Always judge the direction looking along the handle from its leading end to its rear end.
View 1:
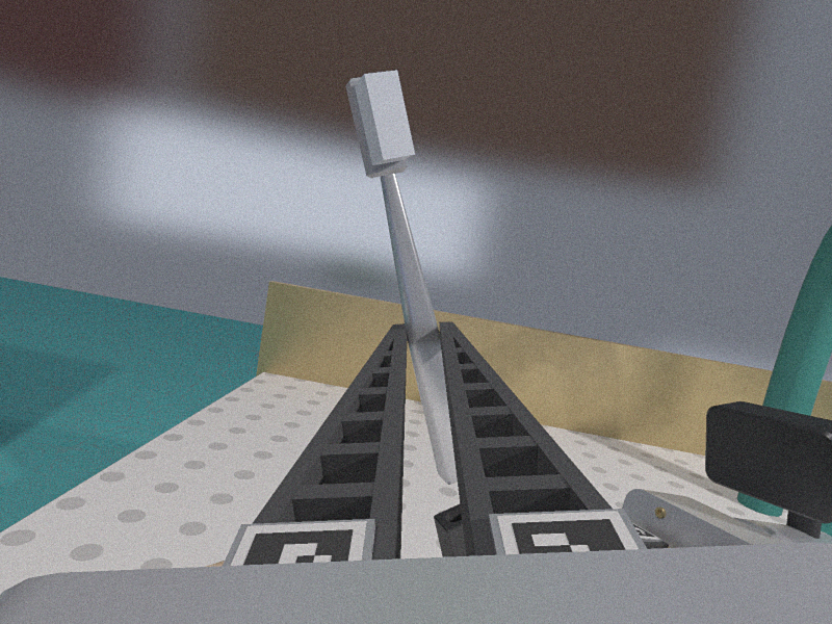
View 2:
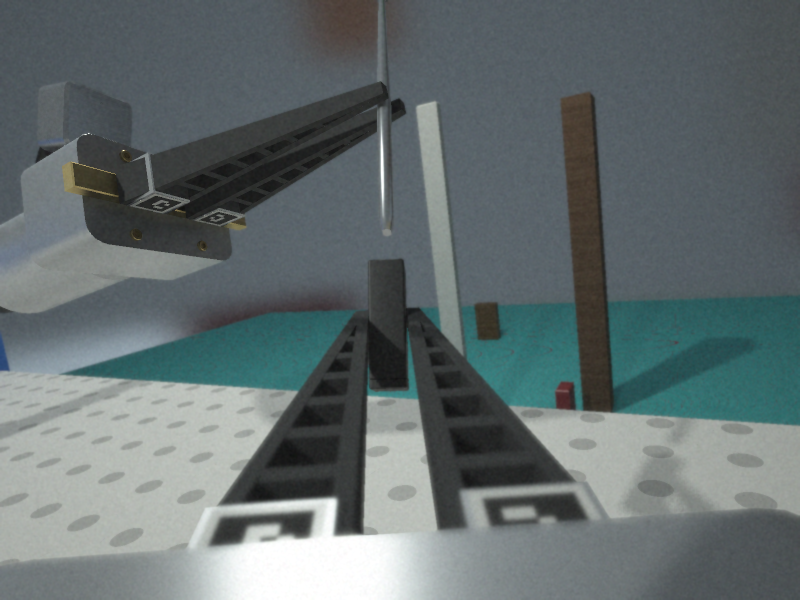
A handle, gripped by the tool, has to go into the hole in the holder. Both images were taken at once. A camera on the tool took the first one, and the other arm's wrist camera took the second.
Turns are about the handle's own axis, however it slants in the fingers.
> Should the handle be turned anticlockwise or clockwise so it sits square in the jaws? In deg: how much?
anticlockwise, 23°
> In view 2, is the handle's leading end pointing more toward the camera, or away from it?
toward
